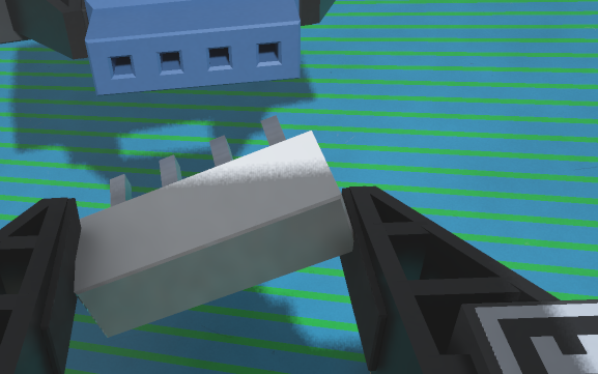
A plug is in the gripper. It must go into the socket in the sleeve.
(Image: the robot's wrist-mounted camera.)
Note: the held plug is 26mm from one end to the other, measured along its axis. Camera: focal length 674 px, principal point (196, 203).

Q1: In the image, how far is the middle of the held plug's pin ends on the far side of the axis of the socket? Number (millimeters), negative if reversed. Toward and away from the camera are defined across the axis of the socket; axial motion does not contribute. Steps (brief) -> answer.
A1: Leading end at (194, 154), socket at (194, 60)
Gap along the axis ≈ 17.4 mm
Pushed straight in, it lands at (193, 94)
Its miss has a component of 33.7 px away from the camera
Scale that way ≈ 5.39 px/mm
Offset = 33.7 / 5.39 = 6.3 mm
Answer: 6.3

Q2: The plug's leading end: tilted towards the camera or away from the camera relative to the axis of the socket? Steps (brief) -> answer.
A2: If it were straight, the plug would be seen about 35° from end-on
It's seen about 34° from end-on
Its rear end leans 35 - 34 = 1° towards the camera, so its leading end points away from the camera
Answer: Away

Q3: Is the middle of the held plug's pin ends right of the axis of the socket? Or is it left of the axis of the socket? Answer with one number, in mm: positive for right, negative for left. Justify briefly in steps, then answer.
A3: Leading end at (194, 154), socket at (194, 60)
Gap along the axis ≈ 17.4 mm
Pushed straight in, it lands at (193, 94)
Its miss has a component of 1.6 px left
Scale that way ≈ 6.05 px/mm
Offset = 1.6 / 6.05 = 0.3 mm
Answer: -0.3

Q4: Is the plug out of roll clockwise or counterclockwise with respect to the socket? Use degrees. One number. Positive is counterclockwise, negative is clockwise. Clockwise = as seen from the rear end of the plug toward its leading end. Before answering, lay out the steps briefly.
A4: Across its leading end, its midline runs from (113, 185) to (278, 121)
Matched to the socket, that would run from (105, 166) to (282, 141)
So it's rolled about 16° counterclockwise
Answer: 16

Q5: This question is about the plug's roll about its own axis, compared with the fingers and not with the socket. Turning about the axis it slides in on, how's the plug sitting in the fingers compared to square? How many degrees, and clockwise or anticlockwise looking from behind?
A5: 19 degrees anticlockwise

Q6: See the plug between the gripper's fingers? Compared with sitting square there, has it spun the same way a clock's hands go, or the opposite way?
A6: It has spun the opposite way to a clock's hands, by 19°.

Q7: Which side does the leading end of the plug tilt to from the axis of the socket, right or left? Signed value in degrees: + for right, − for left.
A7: -6

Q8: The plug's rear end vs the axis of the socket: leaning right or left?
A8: Right
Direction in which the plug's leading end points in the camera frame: [-0.11, -0.60, 0.79]
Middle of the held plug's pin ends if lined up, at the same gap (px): (195, 118)
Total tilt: 6°
